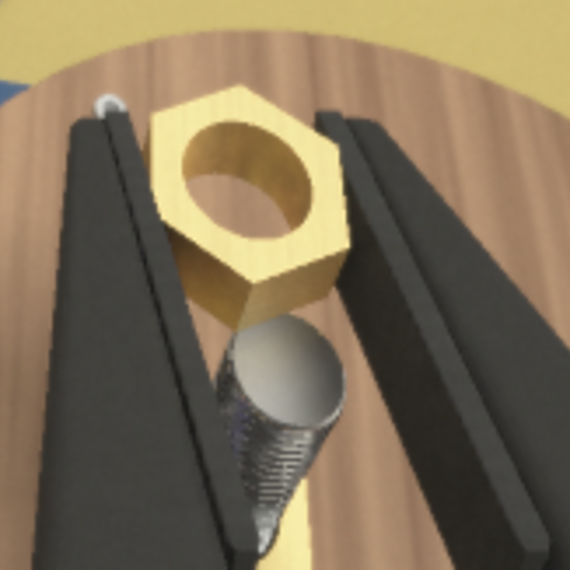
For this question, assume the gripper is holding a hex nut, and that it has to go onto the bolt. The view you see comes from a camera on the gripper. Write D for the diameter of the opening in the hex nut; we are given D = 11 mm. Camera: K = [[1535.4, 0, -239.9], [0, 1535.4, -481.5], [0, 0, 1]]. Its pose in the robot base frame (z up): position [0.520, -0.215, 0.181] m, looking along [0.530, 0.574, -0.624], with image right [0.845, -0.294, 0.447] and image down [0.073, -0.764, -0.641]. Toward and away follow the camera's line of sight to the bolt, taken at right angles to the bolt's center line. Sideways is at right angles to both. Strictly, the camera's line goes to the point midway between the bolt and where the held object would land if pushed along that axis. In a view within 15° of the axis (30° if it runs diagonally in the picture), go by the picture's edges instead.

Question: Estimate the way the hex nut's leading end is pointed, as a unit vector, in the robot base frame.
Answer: [0.37, -0.28, -0.88]

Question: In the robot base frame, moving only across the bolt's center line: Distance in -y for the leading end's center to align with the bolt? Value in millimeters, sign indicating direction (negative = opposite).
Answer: 10.9

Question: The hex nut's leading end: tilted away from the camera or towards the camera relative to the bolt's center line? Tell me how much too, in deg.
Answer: towards, 2 degrees

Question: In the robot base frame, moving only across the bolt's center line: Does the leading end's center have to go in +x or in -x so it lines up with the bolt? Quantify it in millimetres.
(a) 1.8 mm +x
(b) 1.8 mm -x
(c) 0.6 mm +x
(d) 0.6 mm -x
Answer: b

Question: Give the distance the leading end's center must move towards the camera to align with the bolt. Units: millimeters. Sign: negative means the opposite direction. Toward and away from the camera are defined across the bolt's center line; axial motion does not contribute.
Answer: 7.5

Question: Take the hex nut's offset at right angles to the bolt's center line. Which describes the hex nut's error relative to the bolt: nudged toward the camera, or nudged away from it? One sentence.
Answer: It's nudged away from the camera.

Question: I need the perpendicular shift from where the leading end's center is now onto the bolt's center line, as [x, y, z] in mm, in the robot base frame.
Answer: [-1.8, -10.9, 2.1]

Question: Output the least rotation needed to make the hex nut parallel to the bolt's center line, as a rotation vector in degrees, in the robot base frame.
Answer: [2, -1, 1]

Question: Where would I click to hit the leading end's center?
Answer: [229, 231]

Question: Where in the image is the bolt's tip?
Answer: [288, 367]

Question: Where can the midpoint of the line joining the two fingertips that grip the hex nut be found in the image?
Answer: [214, 155]

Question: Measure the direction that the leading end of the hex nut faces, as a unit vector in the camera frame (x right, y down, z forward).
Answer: [0.00, 0.81, 0.59]

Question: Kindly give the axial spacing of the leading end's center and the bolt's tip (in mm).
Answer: 1.4 mm

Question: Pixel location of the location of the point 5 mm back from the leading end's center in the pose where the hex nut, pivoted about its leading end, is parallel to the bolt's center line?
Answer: [240, 203]

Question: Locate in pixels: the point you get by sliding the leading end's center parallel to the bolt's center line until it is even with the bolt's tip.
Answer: [226, 238]

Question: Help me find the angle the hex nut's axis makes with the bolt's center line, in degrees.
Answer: 2 degrees
